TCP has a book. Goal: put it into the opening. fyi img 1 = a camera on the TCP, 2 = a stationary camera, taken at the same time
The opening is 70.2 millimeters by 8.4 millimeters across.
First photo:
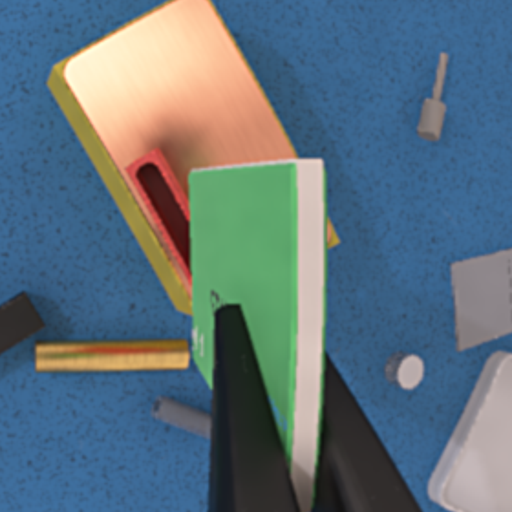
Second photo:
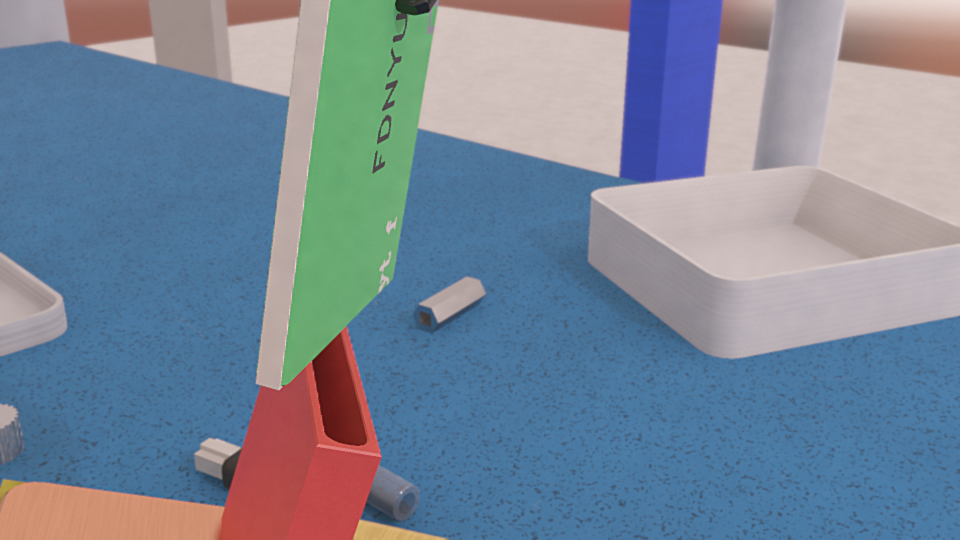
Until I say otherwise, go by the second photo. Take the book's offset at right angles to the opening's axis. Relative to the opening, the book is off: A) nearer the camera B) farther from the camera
B
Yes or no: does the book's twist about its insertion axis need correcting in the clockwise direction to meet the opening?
No
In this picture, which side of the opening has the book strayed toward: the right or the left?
It has strayed toward the left.
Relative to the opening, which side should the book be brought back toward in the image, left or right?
Right
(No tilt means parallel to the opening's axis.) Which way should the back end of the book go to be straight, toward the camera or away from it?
Away from the camera, by 2°.
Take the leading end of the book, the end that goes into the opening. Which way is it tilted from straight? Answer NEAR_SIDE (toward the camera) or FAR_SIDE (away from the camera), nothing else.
FAR_SIDE
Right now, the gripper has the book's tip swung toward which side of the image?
Right
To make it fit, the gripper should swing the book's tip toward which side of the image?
Left
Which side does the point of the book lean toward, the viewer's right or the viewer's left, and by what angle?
The viewer's right, 8°
